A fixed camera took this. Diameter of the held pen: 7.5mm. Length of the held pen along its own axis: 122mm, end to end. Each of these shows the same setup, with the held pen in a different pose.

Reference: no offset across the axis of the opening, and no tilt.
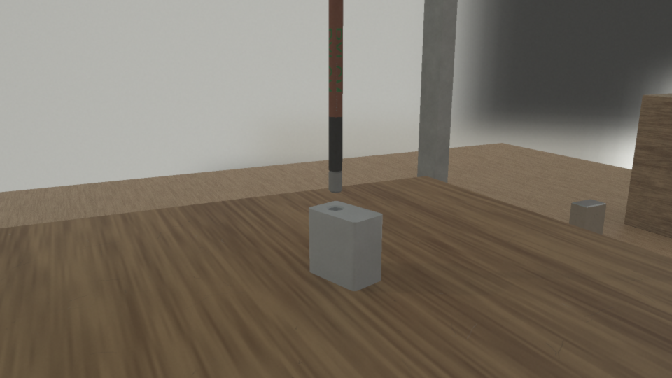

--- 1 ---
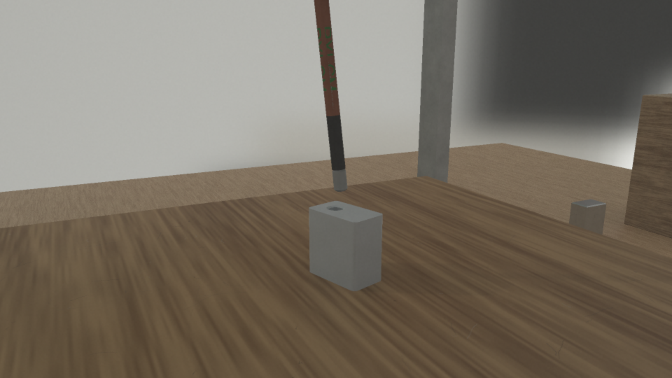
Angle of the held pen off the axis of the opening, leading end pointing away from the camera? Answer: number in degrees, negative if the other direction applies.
0

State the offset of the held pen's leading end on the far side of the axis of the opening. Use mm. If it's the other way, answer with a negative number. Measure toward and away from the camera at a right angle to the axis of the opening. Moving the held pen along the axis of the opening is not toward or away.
-1.0

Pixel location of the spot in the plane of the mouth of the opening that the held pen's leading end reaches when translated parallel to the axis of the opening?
(340, 208)

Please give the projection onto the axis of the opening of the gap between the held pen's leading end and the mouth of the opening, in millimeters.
10.4 mm

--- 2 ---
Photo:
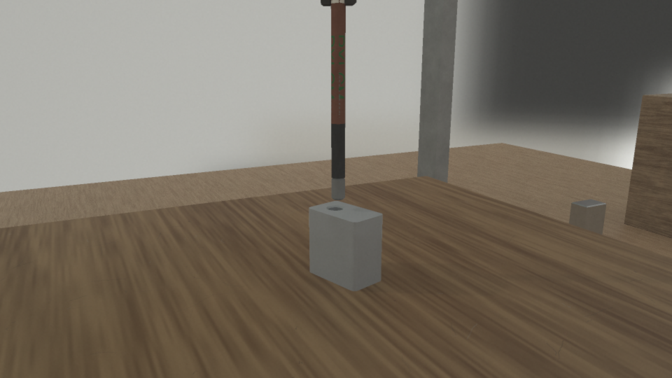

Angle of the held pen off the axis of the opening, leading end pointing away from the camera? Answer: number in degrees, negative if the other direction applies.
-1

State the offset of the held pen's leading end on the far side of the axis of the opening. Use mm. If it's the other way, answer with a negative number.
-2.6

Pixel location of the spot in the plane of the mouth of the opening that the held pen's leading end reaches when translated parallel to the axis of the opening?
(338, 209)

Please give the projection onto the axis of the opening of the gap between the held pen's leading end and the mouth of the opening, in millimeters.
5.9 mm

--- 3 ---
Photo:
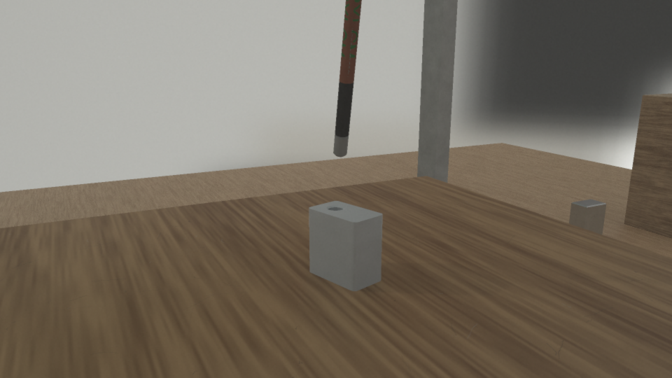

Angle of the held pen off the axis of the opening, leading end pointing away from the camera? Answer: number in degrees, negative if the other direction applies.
16

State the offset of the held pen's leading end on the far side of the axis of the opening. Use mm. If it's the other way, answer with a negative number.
0.9

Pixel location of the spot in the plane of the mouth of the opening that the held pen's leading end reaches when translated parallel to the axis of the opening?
(339, 207)

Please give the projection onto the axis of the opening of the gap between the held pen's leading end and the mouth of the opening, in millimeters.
30.0 mm

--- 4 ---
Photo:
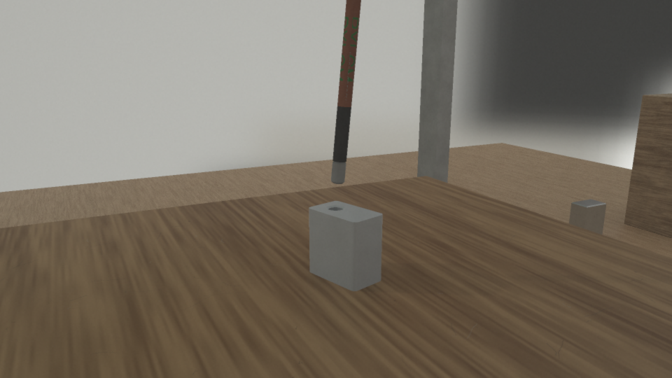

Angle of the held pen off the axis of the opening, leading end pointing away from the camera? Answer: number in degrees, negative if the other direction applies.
-1

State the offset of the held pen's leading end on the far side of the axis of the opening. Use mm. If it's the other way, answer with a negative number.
-2.7

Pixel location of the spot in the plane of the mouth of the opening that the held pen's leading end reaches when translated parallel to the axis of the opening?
(337, 209)

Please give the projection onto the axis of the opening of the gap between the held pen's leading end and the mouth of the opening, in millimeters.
15.0 mm

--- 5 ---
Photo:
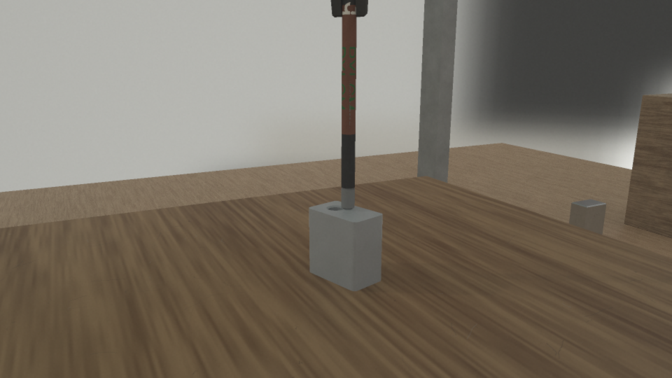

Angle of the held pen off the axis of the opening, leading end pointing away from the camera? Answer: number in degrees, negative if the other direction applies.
0

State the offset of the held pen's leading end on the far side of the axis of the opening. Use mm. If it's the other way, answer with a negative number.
-2.1

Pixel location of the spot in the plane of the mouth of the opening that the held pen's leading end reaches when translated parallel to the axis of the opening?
(347, 209)

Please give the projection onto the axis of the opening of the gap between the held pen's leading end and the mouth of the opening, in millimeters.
0.4 mm

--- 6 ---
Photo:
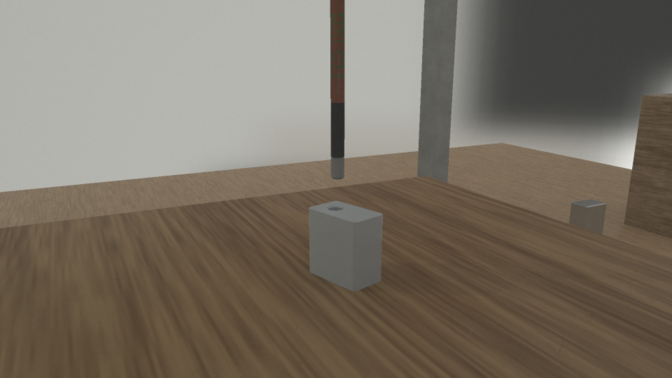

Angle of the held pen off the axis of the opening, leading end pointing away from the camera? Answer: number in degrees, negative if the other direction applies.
0

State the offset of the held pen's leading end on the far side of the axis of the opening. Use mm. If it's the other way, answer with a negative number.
1.1

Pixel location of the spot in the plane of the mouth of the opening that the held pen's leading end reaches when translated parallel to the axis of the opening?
(337, 207)

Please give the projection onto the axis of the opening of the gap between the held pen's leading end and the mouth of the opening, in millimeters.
16.7 mm
